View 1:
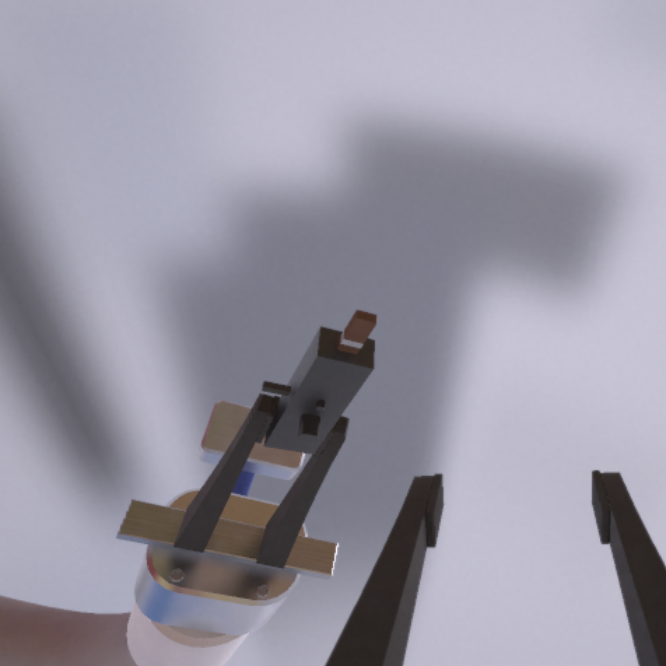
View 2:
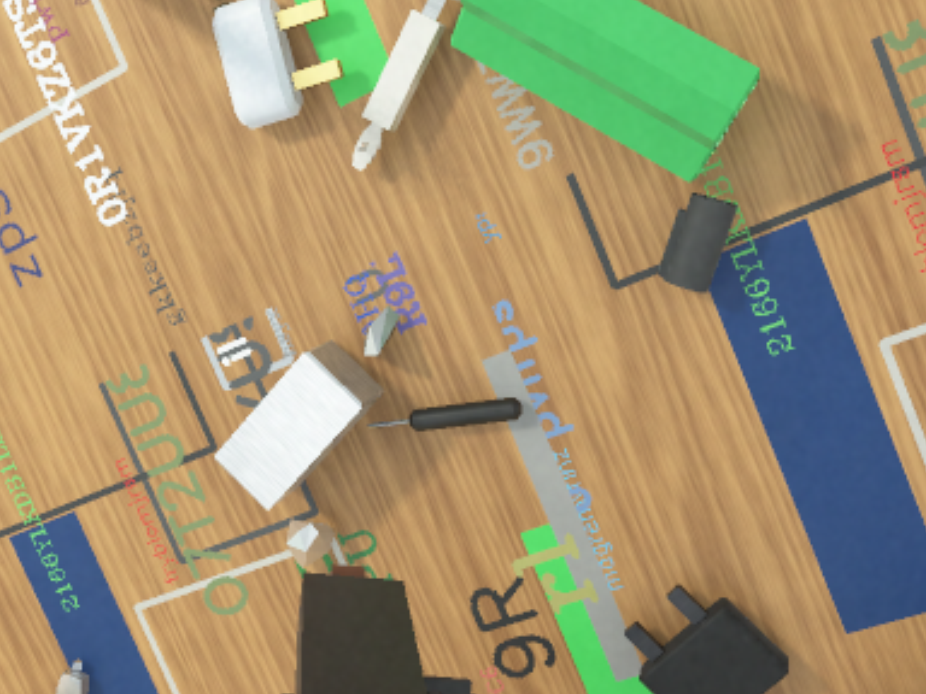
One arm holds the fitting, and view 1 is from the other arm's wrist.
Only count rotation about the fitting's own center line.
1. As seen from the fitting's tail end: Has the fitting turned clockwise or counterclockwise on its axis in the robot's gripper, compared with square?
clockwise
